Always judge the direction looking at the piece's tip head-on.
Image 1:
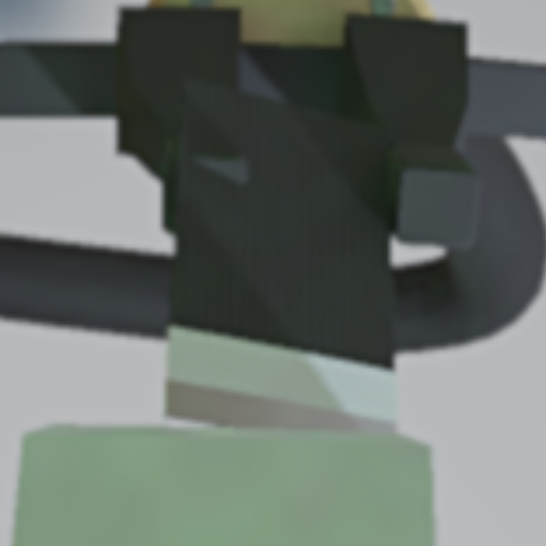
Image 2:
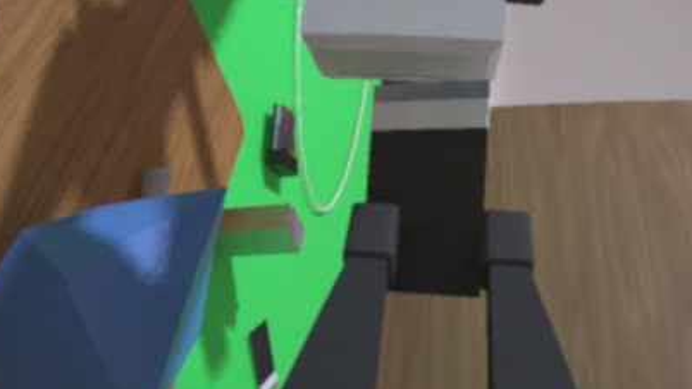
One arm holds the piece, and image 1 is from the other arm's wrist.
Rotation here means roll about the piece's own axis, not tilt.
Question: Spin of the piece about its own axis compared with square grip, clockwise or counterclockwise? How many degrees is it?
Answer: clockwise, 19.2 deg
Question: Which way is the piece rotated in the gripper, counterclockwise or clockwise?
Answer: clockwise
